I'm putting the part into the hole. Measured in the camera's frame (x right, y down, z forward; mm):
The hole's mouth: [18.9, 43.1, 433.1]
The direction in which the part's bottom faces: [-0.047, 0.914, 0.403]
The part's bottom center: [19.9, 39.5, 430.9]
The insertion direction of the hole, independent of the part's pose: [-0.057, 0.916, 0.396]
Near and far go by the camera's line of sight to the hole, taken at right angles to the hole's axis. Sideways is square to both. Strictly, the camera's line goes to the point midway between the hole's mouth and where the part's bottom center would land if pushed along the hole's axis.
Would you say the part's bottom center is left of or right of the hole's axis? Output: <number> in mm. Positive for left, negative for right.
-0.8
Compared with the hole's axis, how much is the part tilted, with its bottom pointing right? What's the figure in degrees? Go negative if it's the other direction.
1
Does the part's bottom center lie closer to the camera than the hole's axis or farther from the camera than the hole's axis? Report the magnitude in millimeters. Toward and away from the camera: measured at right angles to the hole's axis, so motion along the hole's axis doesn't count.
0.6 mm closer
